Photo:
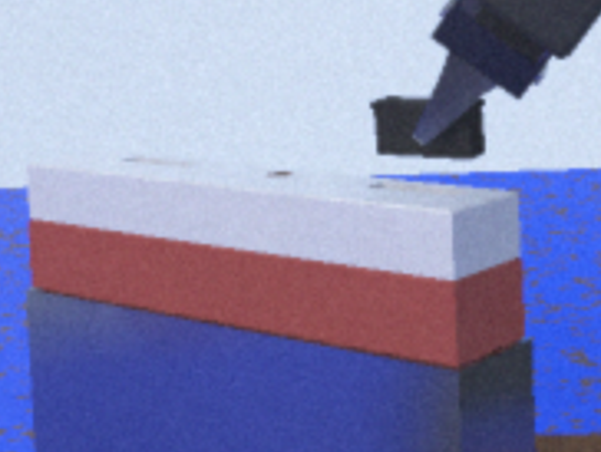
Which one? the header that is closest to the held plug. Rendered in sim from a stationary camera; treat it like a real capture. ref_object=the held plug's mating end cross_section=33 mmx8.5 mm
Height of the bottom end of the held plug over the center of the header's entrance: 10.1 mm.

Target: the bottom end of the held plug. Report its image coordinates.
(431, 154)
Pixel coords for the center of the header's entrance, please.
(417, 188)
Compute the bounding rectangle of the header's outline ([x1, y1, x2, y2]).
[364, 181, 471, 196]
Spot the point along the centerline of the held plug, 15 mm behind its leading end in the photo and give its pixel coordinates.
(427, 104)
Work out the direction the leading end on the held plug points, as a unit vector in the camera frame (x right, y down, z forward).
[0.08, 0.99, 0.14]
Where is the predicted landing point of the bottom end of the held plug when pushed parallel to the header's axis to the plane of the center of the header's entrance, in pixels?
(432, 188)
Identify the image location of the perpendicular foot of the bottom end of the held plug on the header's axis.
(416, 155)
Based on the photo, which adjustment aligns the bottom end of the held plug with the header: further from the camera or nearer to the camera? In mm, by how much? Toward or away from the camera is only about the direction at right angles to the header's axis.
Hard to tell from this view: probably between 19.0 mm nearer and 3.0 mm further. A closer look or another angle would help.
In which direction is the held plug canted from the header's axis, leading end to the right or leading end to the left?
Right
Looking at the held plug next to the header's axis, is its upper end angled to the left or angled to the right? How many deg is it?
Left, 3°
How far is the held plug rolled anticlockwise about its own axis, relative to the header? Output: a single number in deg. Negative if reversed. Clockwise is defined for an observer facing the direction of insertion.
5
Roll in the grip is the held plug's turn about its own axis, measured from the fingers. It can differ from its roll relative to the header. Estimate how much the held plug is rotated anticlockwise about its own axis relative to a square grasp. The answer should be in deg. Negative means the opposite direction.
-28
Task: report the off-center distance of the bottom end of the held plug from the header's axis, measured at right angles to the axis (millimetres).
4.5 mm
